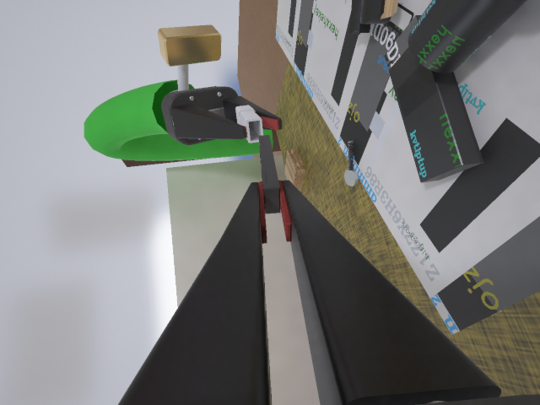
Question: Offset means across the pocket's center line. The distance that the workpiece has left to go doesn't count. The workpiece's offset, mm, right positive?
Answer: 2.1 mm
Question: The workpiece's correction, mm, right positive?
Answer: -2.1 mm
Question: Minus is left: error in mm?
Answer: 2.1 mm
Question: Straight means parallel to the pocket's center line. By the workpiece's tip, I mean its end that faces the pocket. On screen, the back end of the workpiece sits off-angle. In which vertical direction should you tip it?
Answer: Up
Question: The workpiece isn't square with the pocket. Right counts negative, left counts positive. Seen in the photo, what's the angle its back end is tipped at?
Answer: 8.3°
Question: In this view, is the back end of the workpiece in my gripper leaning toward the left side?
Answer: Yes
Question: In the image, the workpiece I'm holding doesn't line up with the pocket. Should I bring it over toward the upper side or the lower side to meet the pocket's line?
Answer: upper
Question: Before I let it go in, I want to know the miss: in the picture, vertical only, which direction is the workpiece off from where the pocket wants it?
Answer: Down
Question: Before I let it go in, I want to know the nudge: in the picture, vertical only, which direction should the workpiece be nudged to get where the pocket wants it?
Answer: Up
